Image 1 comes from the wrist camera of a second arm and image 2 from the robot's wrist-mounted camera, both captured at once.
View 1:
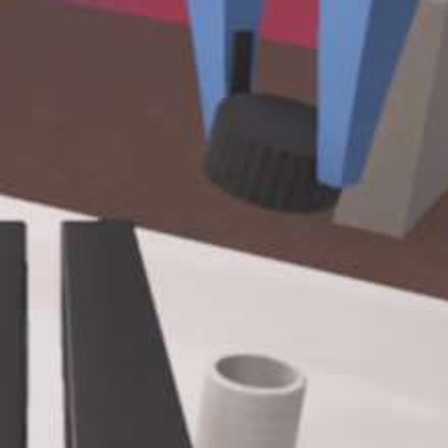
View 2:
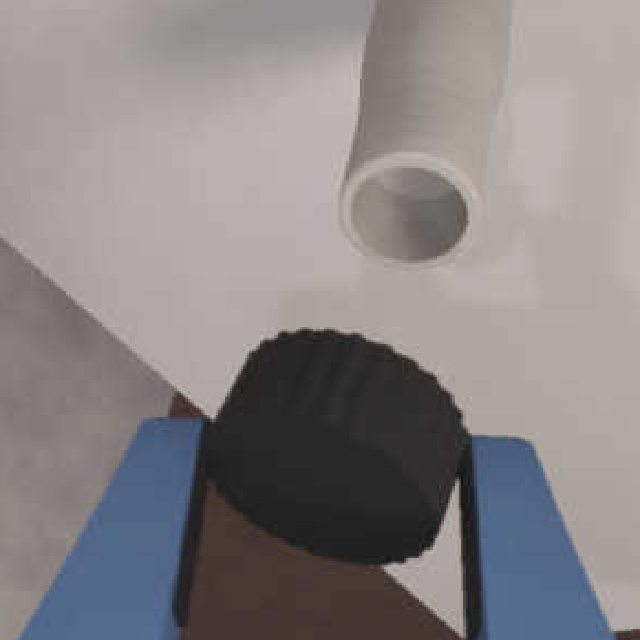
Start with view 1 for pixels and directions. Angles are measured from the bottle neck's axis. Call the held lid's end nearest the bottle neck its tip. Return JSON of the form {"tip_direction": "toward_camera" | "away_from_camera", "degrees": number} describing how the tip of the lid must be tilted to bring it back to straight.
{"tip_direction": "toward_camera", "degrees": 7}
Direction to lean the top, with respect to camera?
Away from the camera.
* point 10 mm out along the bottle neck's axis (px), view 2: (401, 260)
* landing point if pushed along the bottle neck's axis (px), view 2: (396, 182)
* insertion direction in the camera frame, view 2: [0.16, -0.82, 0.55]
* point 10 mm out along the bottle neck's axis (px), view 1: (263, 329)
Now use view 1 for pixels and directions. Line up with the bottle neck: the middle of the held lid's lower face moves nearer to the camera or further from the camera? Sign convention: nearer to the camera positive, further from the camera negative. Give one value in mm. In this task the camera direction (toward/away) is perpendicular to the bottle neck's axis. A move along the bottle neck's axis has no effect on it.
-5.7
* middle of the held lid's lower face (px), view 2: (352, 414)
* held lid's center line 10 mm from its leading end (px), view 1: (283, 135)
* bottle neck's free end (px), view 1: (256, 371)
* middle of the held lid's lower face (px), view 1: (270, 180)
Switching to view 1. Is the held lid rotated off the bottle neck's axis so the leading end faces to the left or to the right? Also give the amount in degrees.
7° left
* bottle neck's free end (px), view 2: (408, 216)
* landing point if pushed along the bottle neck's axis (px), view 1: (240, 379)
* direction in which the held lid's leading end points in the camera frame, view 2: [0.33, -0.79, 0.51]
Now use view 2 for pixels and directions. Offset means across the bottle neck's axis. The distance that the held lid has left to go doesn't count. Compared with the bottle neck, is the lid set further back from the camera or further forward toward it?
Further forward
